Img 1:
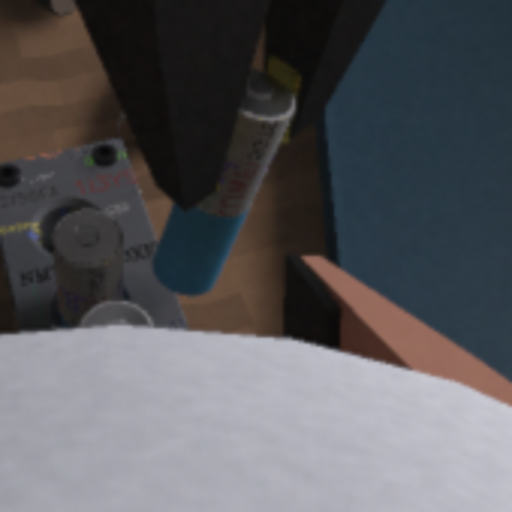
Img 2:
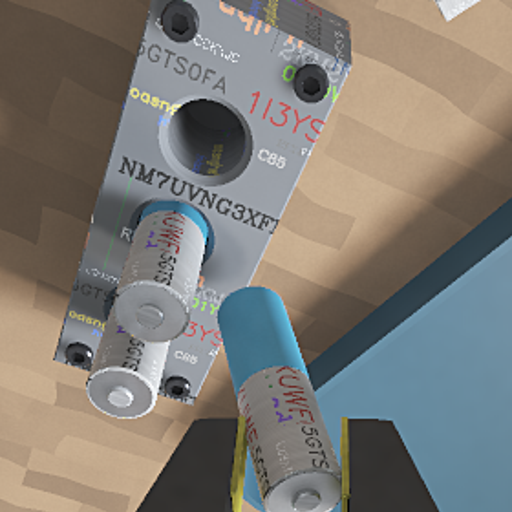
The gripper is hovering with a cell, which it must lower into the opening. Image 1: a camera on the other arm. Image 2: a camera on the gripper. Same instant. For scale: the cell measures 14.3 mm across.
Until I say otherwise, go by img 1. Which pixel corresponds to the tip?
(184, 270)

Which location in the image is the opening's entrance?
(68, 227)

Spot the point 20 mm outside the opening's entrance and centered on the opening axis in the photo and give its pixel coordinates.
(63, 175)

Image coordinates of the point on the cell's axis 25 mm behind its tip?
(217, 189)

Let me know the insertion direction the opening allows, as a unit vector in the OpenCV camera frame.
[0.01, 0.62, 0.79]

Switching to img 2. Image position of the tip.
(250, 313)

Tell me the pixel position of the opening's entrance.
(206, 142)

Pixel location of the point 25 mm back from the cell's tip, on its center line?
(274, 394)

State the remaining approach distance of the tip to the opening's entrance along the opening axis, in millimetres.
12 mm

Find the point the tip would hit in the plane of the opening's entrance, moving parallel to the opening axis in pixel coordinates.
(254, 281)

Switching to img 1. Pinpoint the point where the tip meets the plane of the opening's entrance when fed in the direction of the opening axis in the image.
(181, 298)

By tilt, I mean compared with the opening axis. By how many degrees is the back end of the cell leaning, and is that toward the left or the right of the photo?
13°, toward the right.

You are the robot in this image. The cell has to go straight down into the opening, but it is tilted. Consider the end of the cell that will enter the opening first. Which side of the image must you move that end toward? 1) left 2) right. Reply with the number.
2

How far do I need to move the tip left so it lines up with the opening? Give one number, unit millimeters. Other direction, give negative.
26

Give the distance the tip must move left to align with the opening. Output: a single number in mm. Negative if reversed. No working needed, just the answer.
26

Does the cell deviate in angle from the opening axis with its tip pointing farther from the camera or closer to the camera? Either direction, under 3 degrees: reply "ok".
Closer

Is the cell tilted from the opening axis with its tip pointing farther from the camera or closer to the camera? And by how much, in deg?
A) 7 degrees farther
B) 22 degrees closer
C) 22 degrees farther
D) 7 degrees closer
D

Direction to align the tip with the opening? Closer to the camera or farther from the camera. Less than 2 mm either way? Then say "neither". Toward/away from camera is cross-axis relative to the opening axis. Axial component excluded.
Farther

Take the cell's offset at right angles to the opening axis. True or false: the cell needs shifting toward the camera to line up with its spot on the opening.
False
